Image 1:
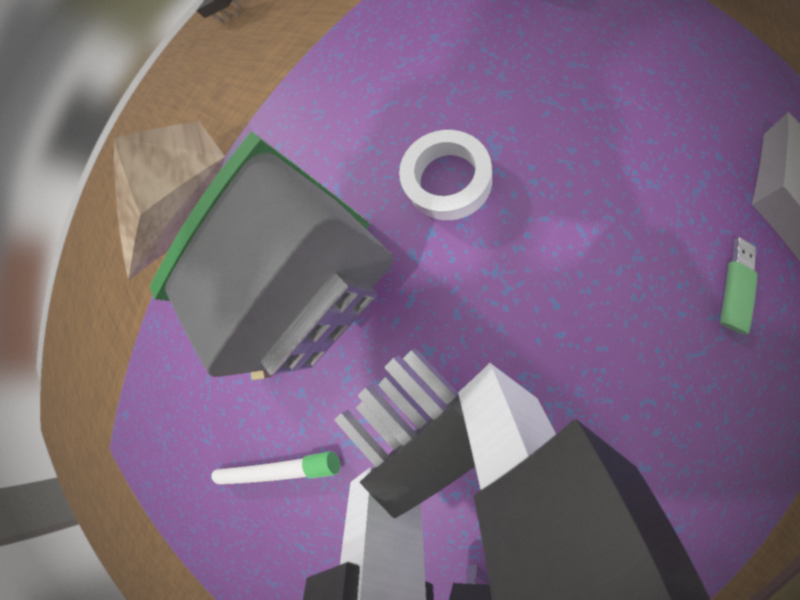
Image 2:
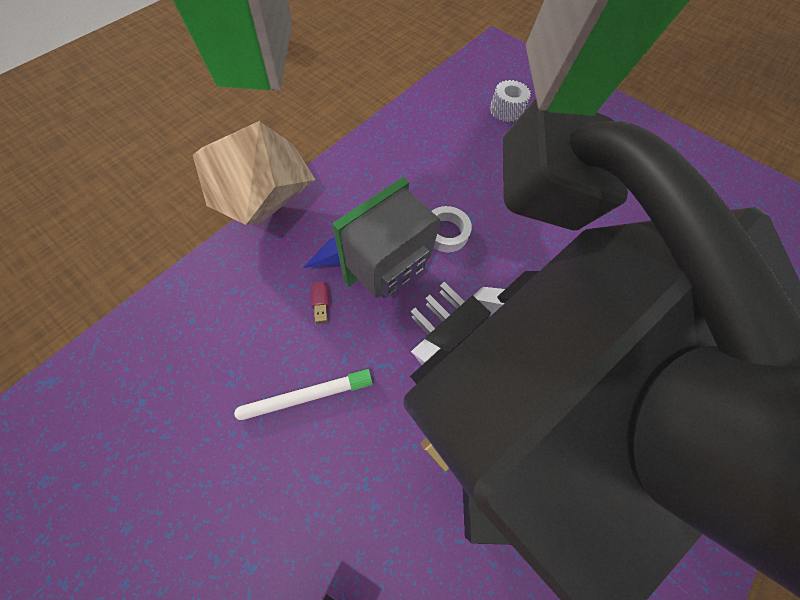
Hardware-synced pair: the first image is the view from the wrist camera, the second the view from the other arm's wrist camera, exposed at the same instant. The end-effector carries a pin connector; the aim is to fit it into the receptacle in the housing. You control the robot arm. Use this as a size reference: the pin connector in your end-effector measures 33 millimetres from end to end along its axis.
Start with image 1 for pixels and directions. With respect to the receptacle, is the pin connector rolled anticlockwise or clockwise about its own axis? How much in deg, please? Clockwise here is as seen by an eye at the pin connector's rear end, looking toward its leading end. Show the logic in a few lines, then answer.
Across its leading end, its midline runs from (348, 411) to (405, 352)
Matched to the receptacle, that would run from (345, 413) to (408, 351)
So it's rolled about 9° anticlockwise
Answer: Anticlockwise, 9°

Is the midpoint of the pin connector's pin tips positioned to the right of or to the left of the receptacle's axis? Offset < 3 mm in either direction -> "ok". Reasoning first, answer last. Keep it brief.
Leading end at (375, 384), receptacle at (326, 333)
Gap along the axis ≈ 19.9 mm
Pushed straight in, it lands at (331, 335)
Its miss has a component of 3.1 px to the right
Scale that way ≈ 3.35 px/mm
Offset = 3.1 / 3.35 = 0.9 mm
Answer: ok

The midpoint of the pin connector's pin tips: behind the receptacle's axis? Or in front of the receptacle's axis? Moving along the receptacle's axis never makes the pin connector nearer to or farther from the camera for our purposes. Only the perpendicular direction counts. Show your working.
Image 1: leading end at (375, 384), receptacle at (326, 333)
Image 2: leading end at (427, 300), receptacle at (407, 275)
Let g be the gap along the axis, d the offset away from image 1's camera, and s the offset to the right in image 1
s ≈ 0.9 mm
In image 1 it looks 20.1 mm out along the axis: 0.94 g + 0.33 d = 20.1
In image 2 it looks -2.0 mm across the axis (right is positive): -0.7 d + 0.72 s = -2.0
Solving: g = 20.1 mm, d = 3.8 mm
Answer: Behind

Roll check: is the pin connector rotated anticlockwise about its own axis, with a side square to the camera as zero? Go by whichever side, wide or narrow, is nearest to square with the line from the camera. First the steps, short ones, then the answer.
Across its leading end, its midline runs from (348, 411) to (405, 352)
Square to the camera, that would run from (339, 415) to (410, 353)
So it's rolled about 31° anticlockwise
Answer: Yes
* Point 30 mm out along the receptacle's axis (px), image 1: (396, 412)
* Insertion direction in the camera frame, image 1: [-0.68, -0.69, 0.26]
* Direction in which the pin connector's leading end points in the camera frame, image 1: [-0.67, -0.69, 0.28]
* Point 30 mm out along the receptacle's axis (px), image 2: (440, 308)
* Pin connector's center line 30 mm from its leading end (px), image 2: (462, 335)
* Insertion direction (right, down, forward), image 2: [-0.65, -0.70, 0.29]
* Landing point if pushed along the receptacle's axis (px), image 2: (406, 278)

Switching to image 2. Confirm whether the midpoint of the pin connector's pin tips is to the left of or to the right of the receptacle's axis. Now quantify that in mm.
Left, 2.0 mm
